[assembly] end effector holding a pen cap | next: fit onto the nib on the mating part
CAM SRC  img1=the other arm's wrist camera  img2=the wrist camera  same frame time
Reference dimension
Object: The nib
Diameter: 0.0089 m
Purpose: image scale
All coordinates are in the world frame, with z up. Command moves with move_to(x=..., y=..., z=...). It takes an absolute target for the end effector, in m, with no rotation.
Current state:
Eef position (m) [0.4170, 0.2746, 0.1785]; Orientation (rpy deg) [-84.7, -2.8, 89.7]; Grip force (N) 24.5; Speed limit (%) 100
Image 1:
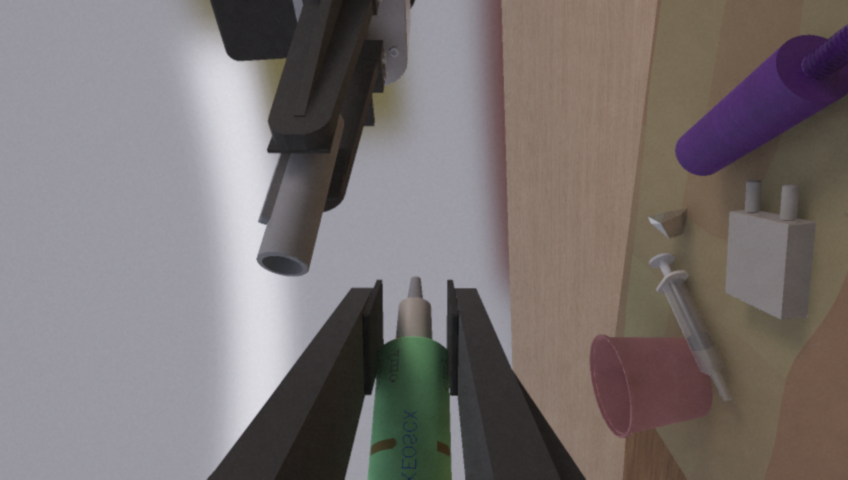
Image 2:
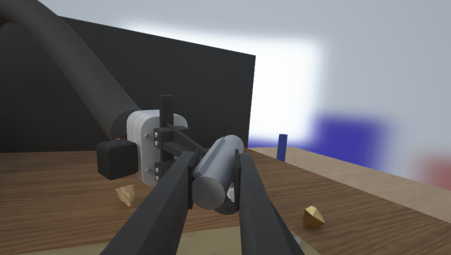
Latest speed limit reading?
100%
